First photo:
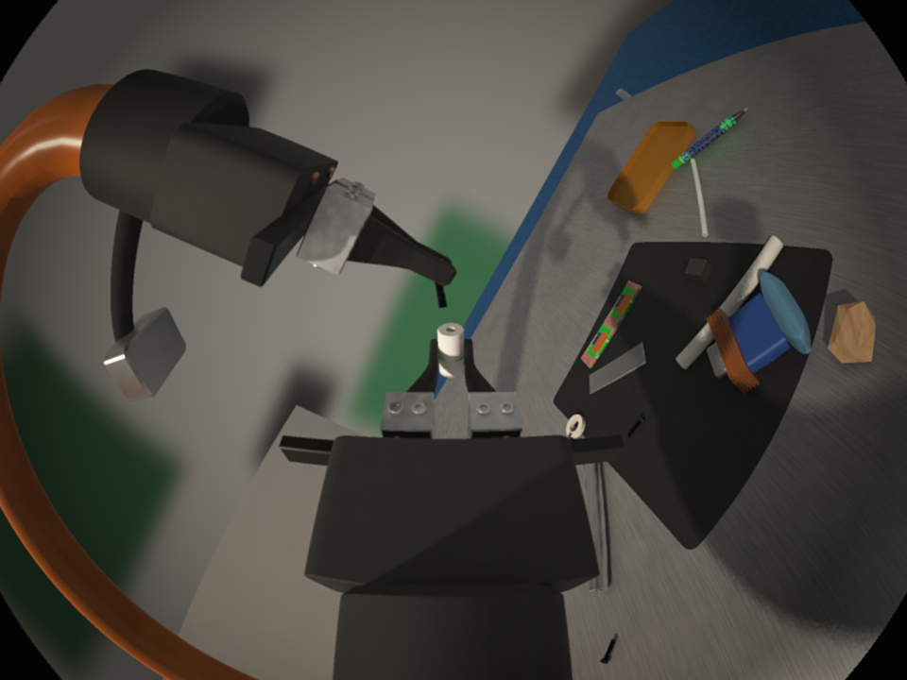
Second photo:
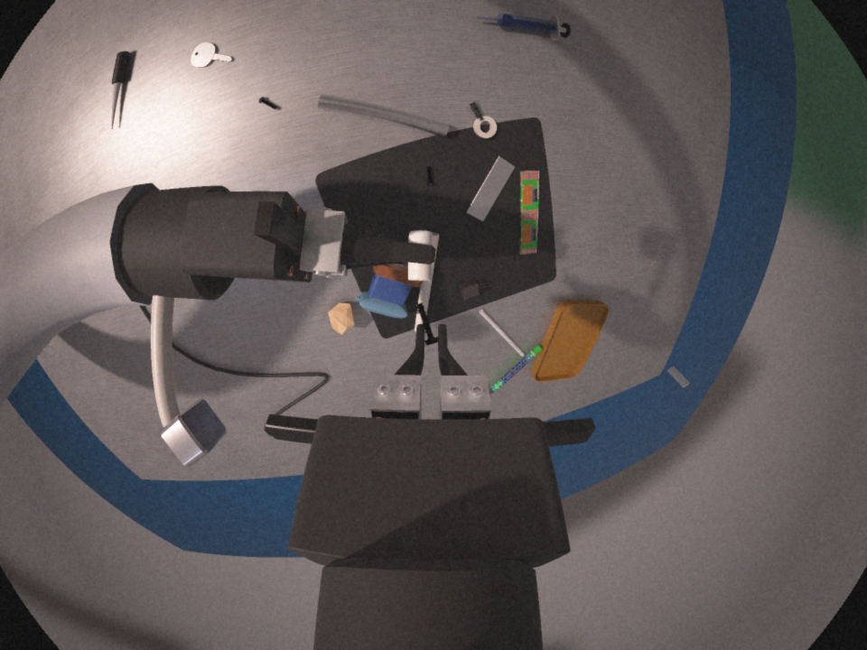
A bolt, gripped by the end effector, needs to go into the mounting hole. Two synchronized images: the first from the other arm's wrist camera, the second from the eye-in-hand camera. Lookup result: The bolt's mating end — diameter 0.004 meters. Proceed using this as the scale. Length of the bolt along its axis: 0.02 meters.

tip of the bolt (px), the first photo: (443, 307)
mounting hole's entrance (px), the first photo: (450, 329)
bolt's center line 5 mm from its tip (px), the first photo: (441, 295)
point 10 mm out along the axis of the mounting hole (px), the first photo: (450, 309)
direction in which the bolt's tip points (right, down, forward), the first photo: [0.18, 0.95, 0.26]
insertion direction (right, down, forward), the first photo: [0.02, 0.83, 0.55]
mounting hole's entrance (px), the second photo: (420, 280)
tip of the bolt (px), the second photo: (419, 303)
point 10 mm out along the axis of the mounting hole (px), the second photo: (419, 300)
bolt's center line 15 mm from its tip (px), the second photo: (429, 333)
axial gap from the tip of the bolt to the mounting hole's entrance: 11.6 mm
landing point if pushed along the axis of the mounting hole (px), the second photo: (419, 279)
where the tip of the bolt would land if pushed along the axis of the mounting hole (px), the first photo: (444, 330)

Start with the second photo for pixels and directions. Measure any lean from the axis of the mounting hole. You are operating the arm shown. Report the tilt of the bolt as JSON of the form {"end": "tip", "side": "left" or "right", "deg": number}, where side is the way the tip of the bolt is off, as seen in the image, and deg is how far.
{"end": "tip", "side": "left", "deg": 19}

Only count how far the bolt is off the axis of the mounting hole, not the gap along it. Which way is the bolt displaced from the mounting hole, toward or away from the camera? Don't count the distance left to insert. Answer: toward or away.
toward

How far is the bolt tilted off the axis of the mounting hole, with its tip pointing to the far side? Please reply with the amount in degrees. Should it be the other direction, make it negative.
7

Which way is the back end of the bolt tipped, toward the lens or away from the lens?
Toward the lens

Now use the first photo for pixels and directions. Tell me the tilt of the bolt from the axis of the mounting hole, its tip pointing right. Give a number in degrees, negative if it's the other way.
8
